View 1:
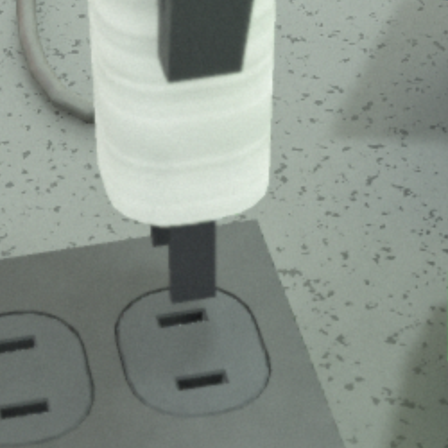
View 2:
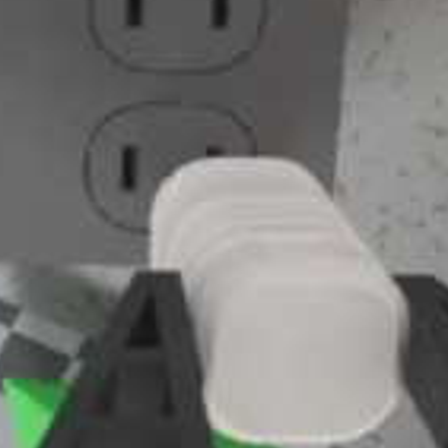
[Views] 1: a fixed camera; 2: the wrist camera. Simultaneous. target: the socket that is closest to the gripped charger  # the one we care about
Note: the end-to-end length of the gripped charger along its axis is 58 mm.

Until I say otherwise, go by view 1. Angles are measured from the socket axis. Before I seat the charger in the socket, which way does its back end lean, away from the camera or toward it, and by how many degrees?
Away from the camera, by 3 degrees.
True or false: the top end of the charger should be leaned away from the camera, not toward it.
False
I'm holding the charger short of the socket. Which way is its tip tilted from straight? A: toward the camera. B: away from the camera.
A
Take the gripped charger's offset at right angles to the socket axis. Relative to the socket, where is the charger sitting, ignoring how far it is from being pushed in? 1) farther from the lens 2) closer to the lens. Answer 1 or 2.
1
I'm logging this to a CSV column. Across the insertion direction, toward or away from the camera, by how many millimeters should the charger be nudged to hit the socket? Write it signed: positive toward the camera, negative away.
5
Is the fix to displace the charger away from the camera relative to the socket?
No
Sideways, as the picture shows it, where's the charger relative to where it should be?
Too far left
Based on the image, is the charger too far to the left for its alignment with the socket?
Yes
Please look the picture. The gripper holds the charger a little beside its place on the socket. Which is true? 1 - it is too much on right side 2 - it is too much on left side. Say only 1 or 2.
2
